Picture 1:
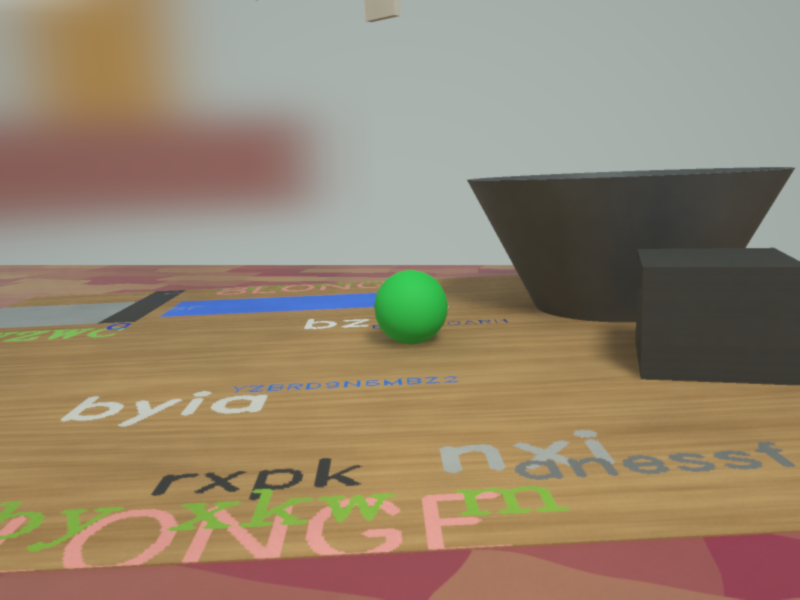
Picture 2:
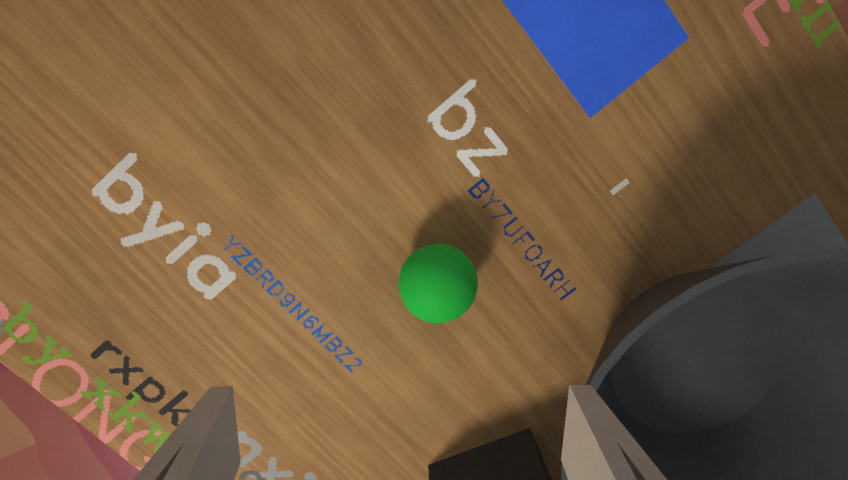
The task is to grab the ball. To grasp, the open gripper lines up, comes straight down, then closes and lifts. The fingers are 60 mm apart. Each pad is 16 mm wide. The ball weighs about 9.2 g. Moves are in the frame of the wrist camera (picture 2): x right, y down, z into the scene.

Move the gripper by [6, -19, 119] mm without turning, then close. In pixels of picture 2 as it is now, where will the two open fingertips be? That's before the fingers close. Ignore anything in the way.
[351, 278] and [507, 279]

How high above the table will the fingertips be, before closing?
18 mm

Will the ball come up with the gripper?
Yes.

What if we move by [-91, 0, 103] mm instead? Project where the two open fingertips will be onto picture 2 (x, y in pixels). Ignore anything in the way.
[70, 334] and [241, 334]

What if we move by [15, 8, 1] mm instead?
[321, 465] and [646, 462]

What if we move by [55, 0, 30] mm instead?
[514, 385] and [768, 384]
